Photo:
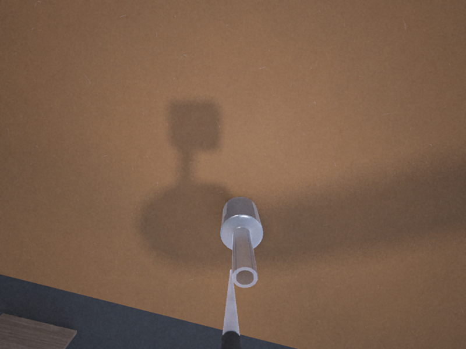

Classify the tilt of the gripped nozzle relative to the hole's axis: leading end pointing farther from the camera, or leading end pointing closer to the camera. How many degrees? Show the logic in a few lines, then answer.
If it were straight, the gripped nozzle would be seen about 44° from end-on
It's seen about 26° from end-on
Its rear end leans 44 - 26 = 18° closer to the camera, so its leading end points farther from the camera
Answer: farther, 18°
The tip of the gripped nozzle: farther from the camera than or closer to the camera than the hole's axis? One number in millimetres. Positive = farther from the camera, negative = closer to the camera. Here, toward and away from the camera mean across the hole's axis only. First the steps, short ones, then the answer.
Leading end at (231, 270), hole at (244, 277)
Gap along the axis ≈ 9.7 mm
Pushed straight in, it lands at (231, 260)
Its miss has a component of 17.4 px closer to the camera
Scale that way ≈ 1.06 px/mm
Offset = 17.4 / 1.06 = 16.4 mm
Answer: -16.4
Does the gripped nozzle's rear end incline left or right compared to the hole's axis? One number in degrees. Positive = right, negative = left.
1
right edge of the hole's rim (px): (254, 277)
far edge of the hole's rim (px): (245, 284)
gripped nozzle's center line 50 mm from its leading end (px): (231, 329)
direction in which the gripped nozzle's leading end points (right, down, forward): [0.00, 0.02, 1.00]
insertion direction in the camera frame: [0.01, -0.28, 0.96]
